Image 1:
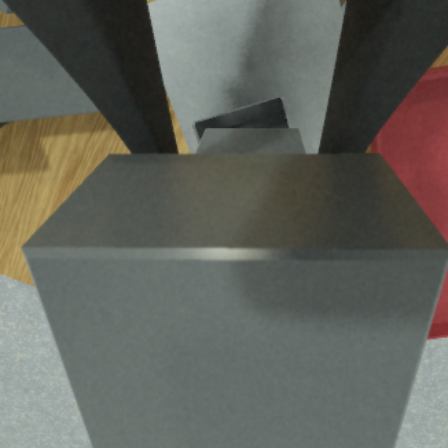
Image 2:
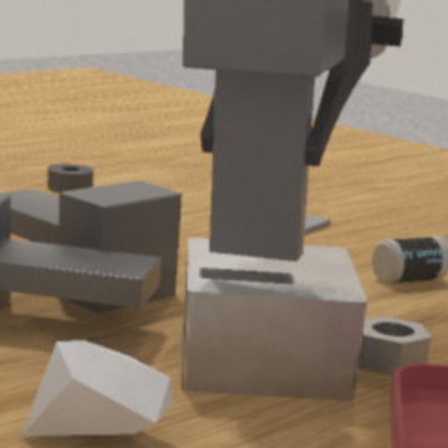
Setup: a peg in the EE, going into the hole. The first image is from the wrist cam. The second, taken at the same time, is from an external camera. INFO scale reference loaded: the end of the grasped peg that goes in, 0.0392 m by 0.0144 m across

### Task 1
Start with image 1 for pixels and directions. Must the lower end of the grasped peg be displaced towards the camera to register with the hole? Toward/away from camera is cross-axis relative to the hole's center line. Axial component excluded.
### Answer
yes
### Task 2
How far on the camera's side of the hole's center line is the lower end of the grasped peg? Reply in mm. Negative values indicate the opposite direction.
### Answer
-4.0
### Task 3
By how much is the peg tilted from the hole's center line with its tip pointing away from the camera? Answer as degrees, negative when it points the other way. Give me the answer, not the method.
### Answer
-1
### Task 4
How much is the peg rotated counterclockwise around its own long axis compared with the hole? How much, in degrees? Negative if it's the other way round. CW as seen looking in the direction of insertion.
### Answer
-16
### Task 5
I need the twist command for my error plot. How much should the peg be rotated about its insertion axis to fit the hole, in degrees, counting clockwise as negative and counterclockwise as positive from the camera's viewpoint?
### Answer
16°
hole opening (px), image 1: (242, 127)
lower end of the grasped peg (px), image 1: (252, 145)
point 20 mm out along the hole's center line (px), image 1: (241, 142)
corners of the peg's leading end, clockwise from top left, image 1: (204, 128), (299, 128), (298, 161), (206, 161)
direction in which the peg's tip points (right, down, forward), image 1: [0.03, -0.47, 0.88]
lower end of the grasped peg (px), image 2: (256, 252)
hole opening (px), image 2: (246, 275)
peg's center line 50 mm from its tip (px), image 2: (262, 136)
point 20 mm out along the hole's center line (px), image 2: (250, 231)
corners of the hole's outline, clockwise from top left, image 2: (201, 267), (290, 273), (293, 283), (201, 277)
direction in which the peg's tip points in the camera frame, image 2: [-0.03, 0.91, 0.42]
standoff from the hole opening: 12.0 mm
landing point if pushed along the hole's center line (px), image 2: (253, 279)
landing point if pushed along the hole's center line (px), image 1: (251, 135)
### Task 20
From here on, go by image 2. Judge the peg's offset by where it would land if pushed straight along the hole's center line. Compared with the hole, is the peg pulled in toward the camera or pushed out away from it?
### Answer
Pulled in
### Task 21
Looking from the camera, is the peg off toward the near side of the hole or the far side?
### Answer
Near side
